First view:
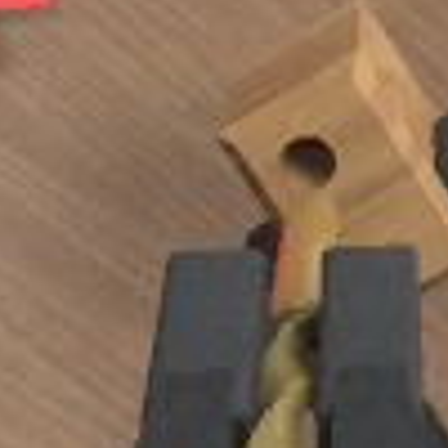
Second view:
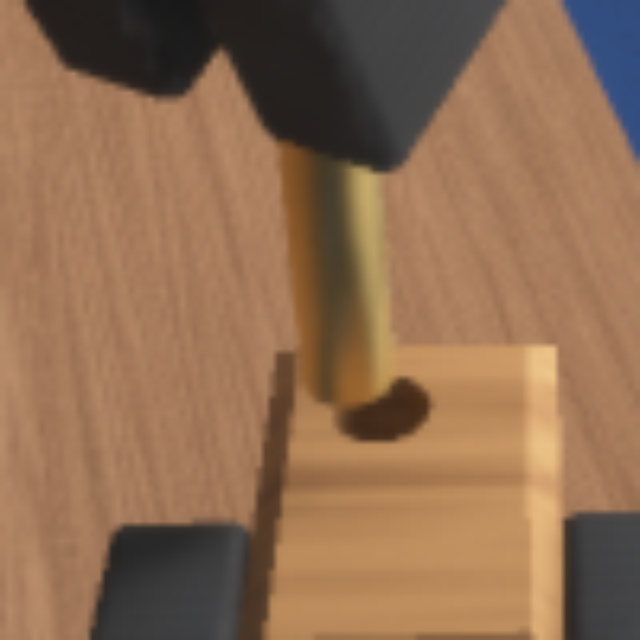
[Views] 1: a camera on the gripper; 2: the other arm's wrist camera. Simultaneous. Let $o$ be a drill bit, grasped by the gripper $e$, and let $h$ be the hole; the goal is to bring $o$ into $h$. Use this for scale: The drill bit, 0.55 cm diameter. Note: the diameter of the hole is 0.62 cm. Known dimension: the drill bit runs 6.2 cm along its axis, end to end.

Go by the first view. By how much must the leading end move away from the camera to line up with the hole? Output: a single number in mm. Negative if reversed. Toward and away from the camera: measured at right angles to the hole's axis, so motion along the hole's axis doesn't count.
-3.7
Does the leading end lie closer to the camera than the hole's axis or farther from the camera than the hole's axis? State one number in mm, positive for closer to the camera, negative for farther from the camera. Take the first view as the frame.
-3.7
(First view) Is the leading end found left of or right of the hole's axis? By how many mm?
Right, 1.3 mm
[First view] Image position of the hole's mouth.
[307, 163]
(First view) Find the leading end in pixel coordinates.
[312, 214]
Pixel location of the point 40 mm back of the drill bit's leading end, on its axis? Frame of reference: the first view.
[288, 395]
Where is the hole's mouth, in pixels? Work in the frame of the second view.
[380, 408]
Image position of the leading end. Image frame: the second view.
[349, 382]
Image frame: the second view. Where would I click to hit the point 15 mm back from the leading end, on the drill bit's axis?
[330, 178]
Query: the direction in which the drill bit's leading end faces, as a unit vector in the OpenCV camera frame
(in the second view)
[-0.01, 0.82, 0.57]
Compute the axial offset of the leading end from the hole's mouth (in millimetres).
5.5 mm
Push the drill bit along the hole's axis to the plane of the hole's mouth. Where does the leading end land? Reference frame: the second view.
[355, 450]
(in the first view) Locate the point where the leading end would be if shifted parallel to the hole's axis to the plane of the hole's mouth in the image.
[314, 197]
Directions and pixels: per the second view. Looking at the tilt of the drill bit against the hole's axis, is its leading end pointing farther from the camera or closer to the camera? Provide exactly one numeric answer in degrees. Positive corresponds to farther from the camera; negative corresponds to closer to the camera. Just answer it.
0
